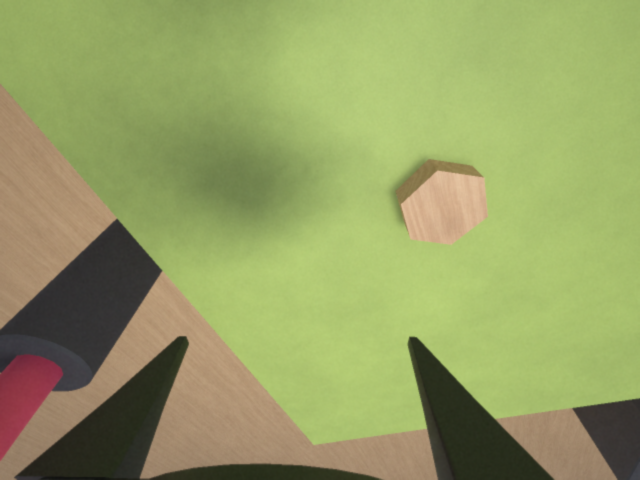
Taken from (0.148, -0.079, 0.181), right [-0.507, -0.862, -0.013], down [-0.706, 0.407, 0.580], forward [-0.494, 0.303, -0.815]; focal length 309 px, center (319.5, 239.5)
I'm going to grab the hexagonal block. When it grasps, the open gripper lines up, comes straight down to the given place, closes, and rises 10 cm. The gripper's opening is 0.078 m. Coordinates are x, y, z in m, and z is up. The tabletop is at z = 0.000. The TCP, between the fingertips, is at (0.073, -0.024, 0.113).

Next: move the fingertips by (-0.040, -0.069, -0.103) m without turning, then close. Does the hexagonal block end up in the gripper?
Yes.

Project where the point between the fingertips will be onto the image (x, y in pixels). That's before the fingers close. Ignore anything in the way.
(438, 200)

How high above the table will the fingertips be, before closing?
0.010 m
